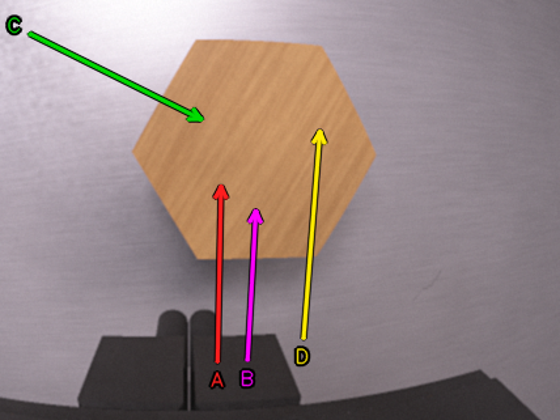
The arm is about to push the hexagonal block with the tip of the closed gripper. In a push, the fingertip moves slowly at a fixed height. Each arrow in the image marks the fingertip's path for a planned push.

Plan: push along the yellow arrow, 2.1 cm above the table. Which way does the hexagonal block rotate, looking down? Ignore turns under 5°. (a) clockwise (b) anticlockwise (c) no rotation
b
